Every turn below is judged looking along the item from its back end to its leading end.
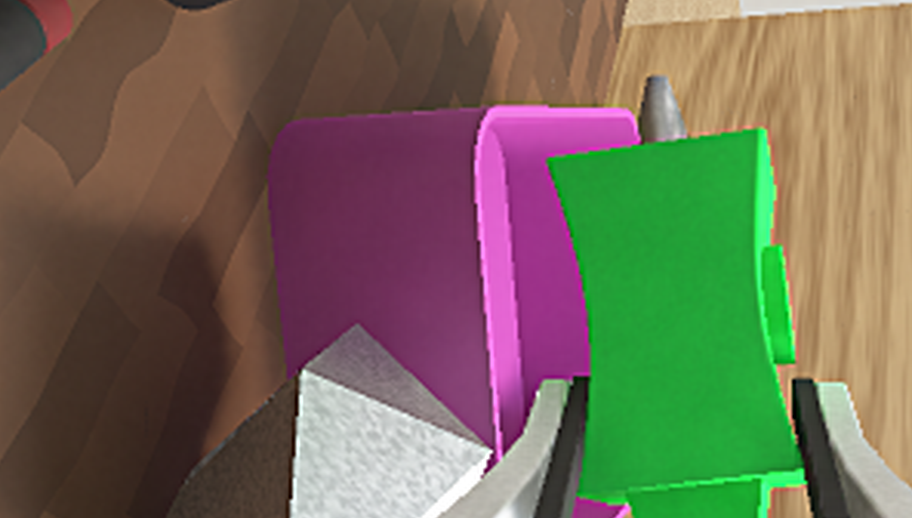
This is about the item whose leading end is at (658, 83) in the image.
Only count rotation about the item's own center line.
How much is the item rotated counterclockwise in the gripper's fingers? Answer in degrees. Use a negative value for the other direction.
+6
